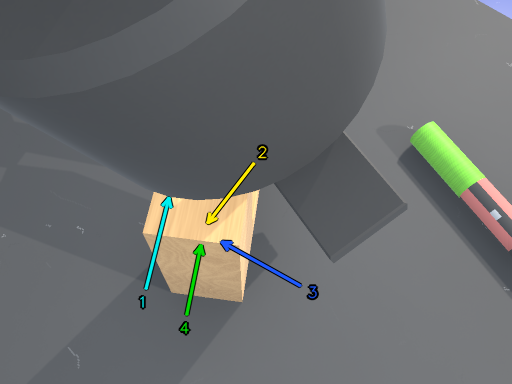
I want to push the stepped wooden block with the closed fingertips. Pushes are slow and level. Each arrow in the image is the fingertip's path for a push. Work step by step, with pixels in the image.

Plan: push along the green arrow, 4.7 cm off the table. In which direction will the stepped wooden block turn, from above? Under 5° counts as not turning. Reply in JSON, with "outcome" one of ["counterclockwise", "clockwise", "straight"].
Center of mass: (212, 224)
Path: (186, 314) to (200, 245)
The line of the push goes through the center of mass.
That leaves almost no lever to turn it.
Answer: {"outcome": "straight"}
